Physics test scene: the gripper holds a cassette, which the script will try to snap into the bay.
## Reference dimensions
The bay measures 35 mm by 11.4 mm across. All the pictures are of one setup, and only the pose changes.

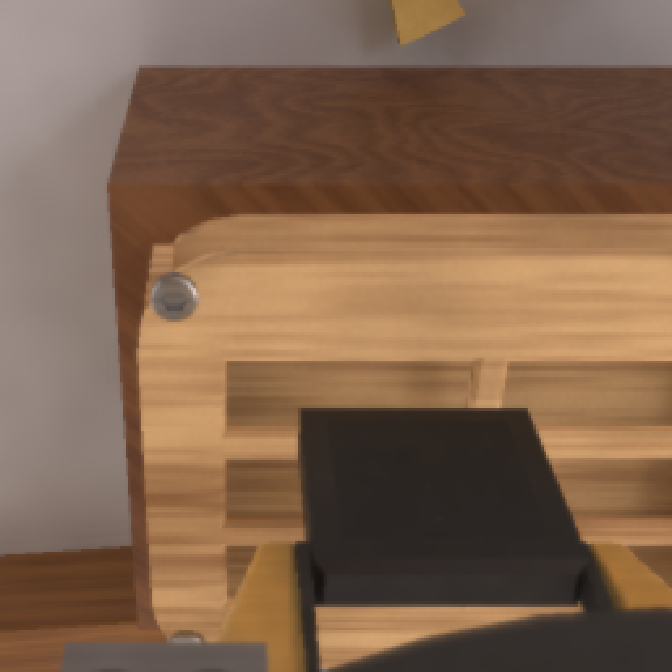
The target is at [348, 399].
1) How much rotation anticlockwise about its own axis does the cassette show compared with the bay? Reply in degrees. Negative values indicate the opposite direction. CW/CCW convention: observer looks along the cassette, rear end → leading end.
0

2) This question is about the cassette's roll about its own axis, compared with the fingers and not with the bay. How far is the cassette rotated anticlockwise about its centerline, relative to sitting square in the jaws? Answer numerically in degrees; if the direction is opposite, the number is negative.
0

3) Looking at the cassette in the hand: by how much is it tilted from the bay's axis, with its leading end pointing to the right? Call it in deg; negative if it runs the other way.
0
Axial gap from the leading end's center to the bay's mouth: 8.3 mm

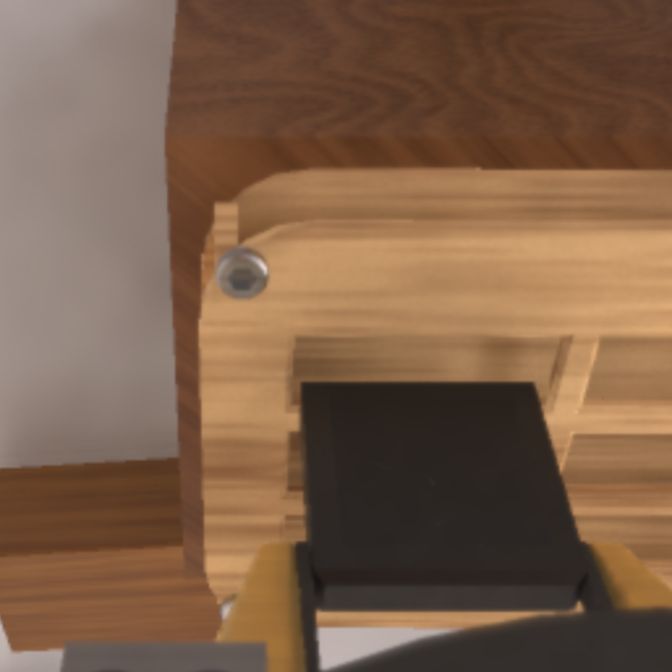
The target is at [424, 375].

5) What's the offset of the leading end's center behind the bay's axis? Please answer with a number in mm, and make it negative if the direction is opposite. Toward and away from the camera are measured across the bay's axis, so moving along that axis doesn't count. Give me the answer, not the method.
2.5

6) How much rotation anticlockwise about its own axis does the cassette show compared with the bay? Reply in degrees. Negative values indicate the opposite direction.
0

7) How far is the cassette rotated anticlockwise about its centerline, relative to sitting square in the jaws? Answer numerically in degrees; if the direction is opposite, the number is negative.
0

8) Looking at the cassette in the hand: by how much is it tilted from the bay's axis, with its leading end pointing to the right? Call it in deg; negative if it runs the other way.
0
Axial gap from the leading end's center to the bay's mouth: 0.8 mm

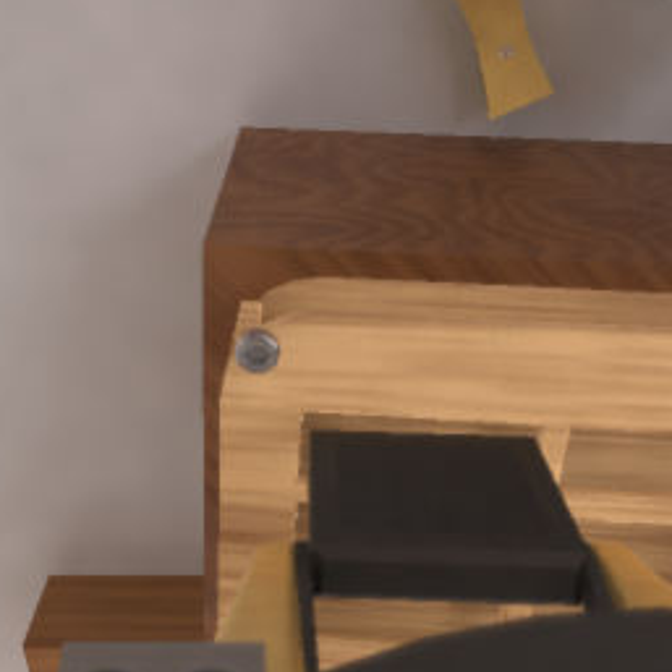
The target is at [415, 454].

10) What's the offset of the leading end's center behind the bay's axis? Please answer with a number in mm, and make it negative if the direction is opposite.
-7.2

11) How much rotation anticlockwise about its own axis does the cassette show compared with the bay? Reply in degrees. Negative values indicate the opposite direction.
1

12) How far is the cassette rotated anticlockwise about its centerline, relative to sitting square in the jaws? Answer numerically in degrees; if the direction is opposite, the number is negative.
-1

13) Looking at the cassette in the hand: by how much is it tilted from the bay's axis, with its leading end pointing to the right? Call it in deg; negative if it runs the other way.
-3
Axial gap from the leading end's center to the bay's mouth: 12.1 mm

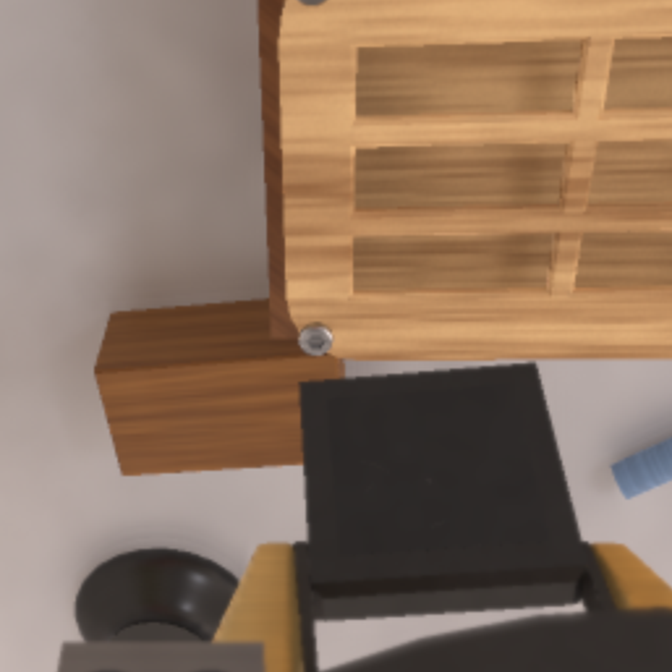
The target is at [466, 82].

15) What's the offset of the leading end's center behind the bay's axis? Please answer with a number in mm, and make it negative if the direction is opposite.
14.9

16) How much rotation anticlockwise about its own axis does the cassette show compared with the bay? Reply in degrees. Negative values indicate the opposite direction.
3

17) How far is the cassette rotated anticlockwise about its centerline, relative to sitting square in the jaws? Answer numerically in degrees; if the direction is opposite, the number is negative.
6

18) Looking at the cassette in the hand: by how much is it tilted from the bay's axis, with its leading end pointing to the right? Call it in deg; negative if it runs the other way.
-3
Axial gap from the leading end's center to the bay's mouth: 59.8 mm

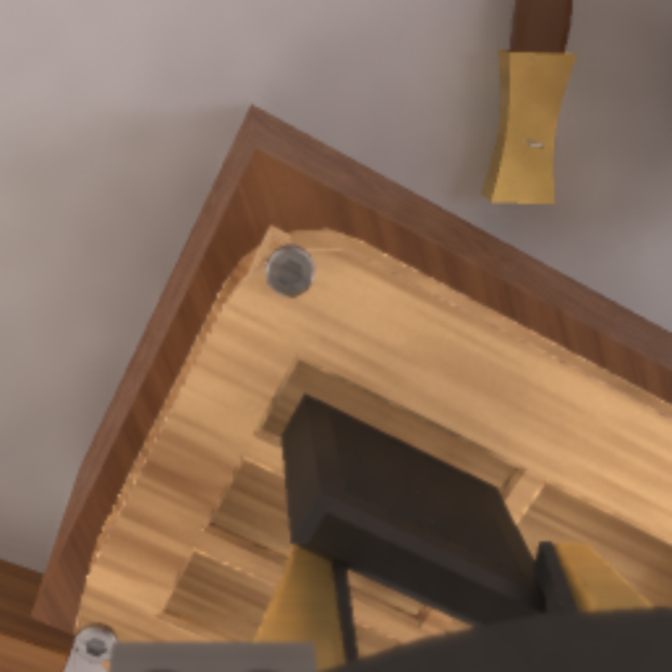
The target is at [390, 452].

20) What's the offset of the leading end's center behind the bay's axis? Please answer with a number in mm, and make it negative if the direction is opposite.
0.7

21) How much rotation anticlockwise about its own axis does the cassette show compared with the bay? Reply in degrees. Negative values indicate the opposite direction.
0

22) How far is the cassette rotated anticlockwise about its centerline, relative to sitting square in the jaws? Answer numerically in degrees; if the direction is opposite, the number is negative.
-27

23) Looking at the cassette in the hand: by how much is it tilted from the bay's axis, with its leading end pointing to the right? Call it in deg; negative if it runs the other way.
0
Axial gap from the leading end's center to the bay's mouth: 0.2 mm

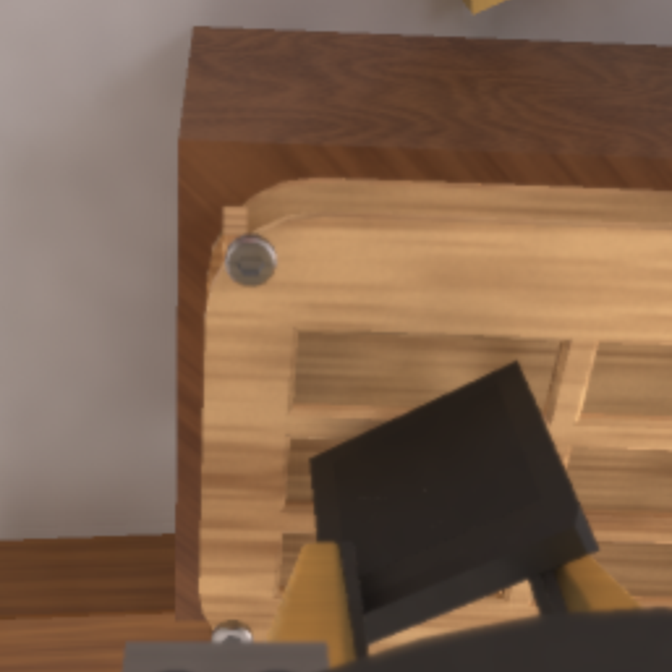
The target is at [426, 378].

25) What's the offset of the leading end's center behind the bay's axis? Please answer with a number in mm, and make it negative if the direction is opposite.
6.0

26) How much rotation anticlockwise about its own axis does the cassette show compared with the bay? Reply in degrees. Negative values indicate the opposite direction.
32

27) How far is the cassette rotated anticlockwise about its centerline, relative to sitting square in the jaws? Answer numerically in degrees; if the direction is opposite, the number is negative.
30

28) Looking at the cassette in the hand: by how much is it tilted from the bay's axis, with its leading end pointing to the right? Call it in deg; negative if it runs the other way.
0
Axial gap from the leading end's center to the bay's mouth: 1.3 mm

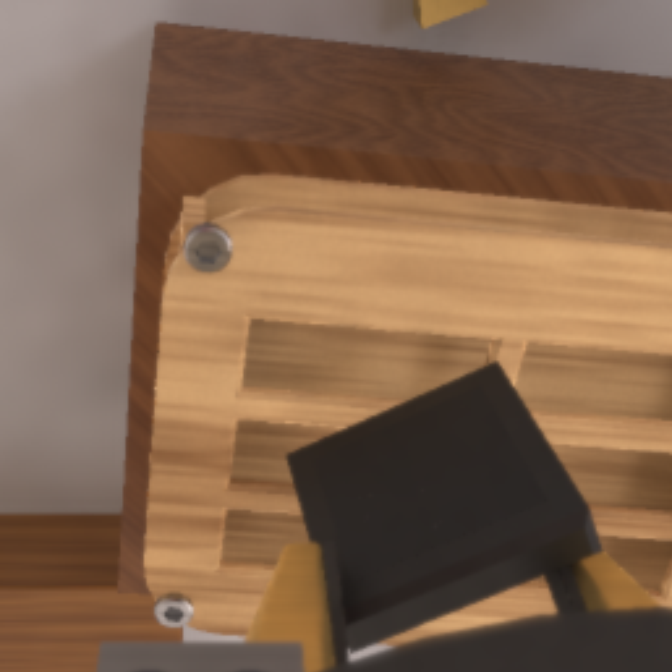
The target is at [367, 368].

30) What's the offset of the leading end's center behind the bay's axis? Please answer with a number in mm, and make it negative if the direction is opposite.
3.1

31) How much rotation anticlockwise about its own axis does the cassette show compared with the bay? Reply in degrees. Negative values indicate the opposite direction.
30

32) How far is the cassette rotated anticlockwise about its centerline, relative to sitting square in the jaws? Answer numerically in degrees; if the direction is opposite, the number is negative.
24

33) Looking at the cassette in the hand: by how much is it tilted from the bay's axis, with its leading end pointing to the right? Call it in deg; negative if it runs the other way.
-5
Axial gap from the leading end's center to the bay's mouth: 11.4 mm

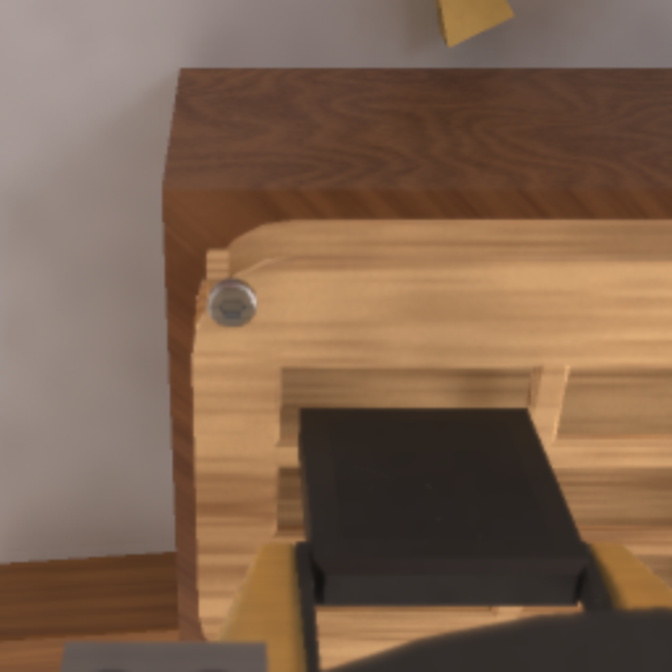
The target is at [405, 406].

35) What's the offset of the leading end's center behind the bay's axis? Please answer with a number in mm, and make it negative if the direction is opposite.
0.0

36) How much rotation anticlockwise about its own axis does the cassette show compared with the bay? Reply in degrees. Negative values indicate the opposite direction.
0

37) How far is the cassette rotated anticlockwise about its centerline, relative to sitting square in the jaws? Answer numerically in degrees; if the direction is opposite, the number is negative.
0

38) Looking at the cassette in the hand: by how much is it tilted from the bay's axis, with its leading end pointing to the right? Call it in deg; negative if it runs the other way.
0
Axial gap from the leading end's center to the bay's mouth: 5.1 mm
